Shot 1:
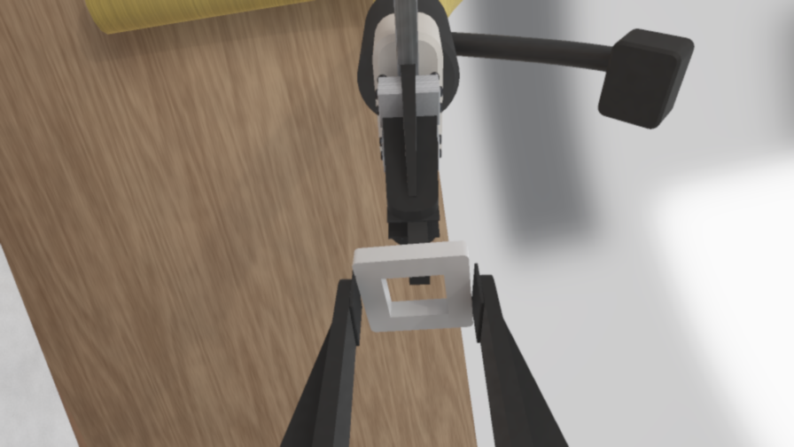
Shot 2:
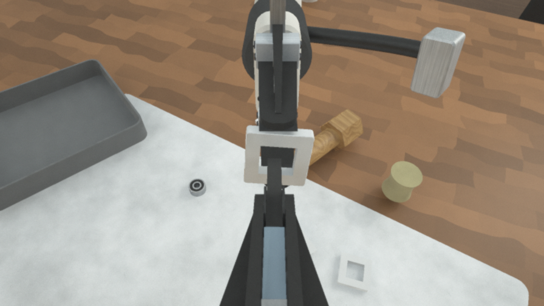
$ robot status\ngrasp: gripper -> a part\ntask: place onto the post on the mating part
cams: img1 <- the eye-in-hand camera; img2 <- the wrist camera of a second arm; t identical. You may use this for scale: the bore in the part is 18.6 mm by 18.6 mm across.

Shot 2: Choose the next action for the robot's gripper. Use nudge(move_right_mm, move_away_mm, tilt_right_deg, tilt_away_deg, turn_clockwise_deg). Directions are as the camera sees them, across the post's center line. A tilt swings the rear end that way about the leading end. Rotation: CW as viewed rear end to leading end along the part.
nudge(-1.5, -1.2, 1, -2, 5)

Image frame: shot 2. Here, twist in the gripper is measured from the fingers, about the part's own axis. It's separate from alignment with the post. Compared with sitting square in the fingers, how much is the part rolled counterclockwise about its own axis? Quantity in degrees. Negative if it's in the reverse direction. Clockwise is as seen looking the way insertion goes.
5

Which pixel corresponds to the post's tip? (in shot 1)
(419, 277)

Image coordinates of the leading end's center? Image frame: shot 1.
(416, 281)

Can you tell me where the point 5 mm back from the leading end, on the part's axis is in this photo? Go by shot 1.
(416, 293)

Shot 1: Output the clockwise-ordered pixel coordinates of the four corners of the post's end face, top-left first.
(408, 270), (430, 270), (430, 284), (409, 285)

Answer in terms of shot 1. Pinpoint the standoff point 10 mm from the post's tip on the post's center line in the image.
(420, 301)

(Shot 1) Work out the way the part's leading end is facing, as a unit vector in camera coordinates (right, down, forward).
[0.04, -0.67, 0.74]

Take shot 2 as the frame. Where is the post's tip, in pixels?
(274, 163)

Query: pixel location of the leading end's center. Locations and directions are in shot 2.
(277, 161)

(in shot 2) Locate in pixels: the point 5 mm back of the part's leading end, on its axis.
(277, 155)

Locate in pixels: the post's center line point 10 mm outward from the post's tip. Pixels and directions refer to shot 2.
(274, 150)

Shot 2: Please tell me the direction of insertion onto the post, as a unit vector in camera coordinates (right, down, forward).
[-0.01, 0.65, -0.76]

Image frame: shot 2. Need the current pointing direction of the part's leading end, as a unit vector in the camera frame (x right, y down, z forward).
[0.01, 0.62, -0.78]

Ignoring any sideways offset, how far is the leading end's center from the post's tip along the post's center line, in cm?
0.29 cm

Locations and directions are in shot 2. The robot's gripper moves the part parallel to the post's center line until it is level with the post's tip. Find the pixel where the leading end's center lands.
(277, 165)

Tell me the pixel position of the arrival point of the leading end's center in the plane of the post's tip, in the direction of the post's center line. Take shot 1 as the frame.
(415, 274)

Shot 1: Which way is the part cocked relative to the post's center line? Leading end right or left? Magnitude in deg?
Right, 2 degrees

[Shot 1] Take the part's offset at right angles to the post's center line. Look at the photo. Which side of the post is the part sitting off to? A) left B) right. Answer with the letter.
A
